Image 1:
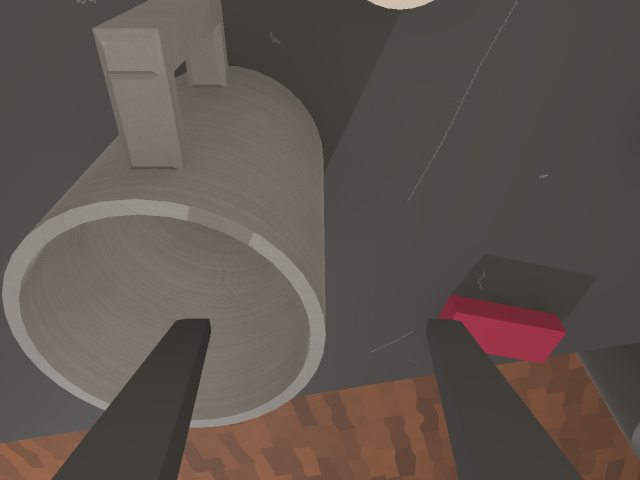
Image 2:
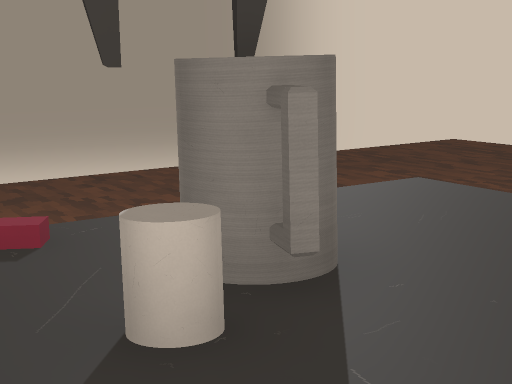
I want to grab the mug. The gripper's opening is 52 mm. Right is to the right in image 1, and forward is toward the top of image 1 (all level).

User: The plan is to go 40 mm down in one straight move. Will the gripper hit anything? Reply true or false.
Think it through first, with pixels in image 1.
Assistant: Path of the gripper's tip: (318, 324) to (318, 232)
Height above the table: 94 mm to 54 mm
Nothing is in the way.
Answer: false
